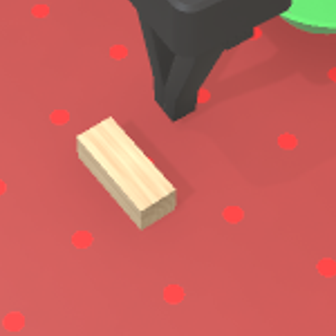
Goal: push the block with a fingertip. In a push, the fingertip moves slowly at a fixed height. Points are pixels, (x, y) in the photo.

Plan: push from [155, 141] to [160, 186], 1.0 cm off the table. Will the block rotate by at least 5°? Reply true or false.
true
